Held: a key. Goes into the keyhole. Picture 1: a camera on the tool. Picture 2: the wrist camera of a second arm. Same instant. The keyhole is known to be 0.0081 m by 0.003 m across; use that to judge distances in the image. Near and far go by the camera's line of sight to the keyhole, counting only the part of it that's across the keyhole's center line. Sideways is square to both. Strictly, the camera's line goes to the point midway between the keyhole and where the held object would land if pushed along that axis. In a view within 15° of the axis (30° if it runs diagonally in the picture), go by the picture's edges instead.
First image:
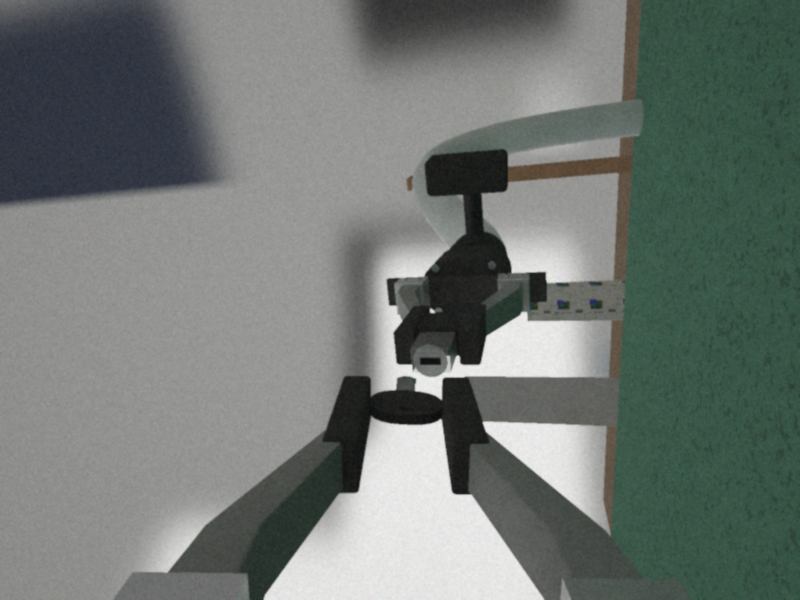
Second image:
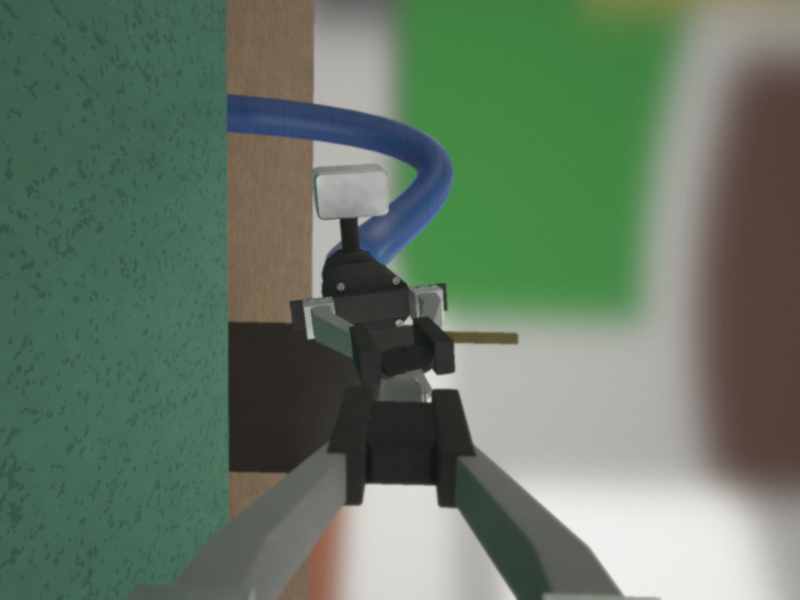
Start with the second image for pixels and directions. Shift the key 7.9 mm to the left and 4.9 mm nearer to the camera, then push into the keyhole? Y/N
No. Tilt the key's rear end 13 degrees to the right and 8 degrees further from the camera, pivoting on its tip. Turn it 7 degrees anticlockwise, as seen from its rear end. Then make that move, and push it straight in.
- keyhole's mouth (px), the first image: (430, 361)
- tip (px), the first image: (406, 378)
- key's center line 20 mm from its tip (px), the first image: (406, 395)
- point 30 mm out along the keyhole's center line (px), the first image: (413, 396)
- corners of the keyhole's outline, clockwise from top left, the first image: (419, 357), (440, 357), (441, 364), (420, 364)
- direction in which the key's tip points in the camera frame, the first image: [0.01, -0.12, 0.99]
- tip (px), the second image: (425, 397)
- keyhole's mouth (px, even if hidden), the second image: (402, 392)
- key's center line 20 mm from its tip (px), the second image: (411, 371)
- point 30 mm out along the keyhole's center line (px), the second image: (403, 363)
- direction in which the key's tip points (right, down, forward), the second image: [0.22, 0.33, -0.92]
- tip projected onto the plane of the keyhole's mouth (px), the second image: (425, 405)
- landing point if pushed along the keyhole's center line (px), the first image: (410, 371)
